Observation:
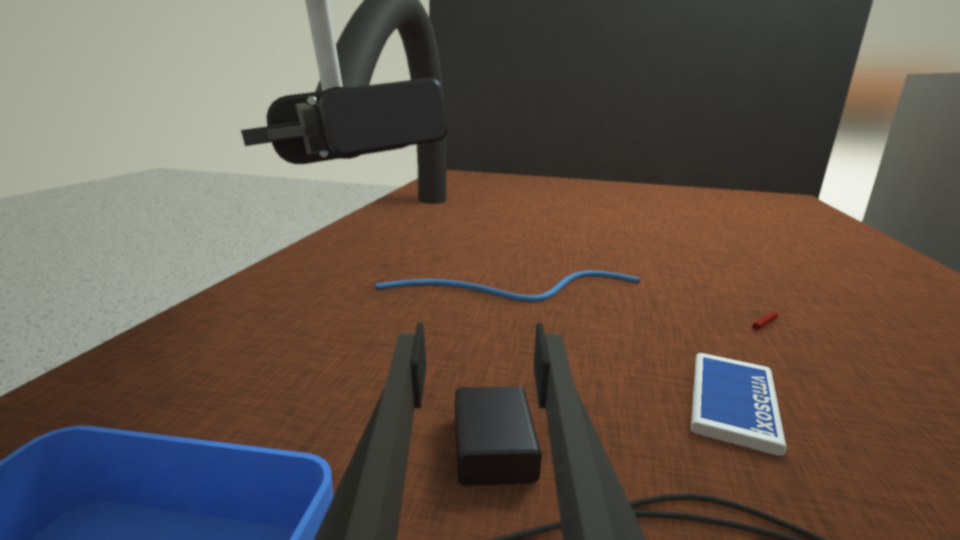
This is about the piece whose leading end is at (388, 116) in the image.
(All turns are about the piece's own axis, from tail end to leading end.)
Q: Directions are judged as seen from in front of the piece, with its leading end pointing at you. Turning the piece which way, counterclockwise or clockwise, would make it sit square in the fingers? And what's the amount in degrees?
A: 0 degrees
